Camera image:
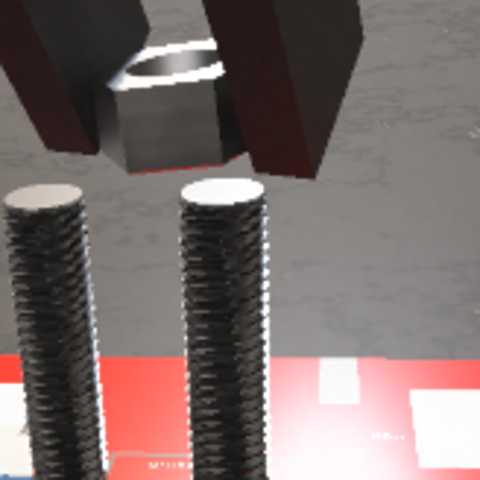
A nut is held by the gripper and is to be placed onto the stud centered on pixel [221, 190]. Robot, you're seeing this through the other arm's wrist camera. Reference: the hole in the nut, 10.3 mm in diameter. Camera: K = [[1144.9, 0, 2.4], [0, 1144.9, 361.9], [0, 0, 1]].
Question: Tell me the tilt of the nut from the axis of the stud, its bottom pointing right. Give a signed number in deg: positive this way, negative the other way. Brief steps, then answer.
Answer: Bottom at [188, 145]
10 mm back along its center line: [175, 46]
If it were straight, that would be at [184, 45]
The difference has a component of 9.0 px left
At about 10.38 px/mm, that's 9.0 / 10.38 = 0.9 mm
Its top leans asin(0.9 / 10) = 5° that way, so its bottom points right
=> +5

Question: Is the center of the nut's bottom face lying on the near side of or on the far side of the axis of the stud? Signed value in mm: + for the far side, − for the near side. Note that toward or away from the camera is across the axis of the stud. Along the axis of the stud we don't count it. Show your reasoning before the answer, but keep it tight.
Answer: Bottom at [188, 145], stud at [221, 190]
Gap along the axis ≈ 8.2 mm
Pushed straight on, it lands at [192, 221]
Its miss has a component of 29.1 px to the near side
Scale that way ≈ 3.0 px/mm
Offset = 29.1 / 3.0 = 9.7 mm
=> -9.7
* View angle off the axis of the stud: 72 degrees
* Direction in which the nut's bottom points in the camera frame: [0.20, 0.88, 0.43]
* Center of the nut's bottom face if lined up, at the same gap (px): [219, 118]
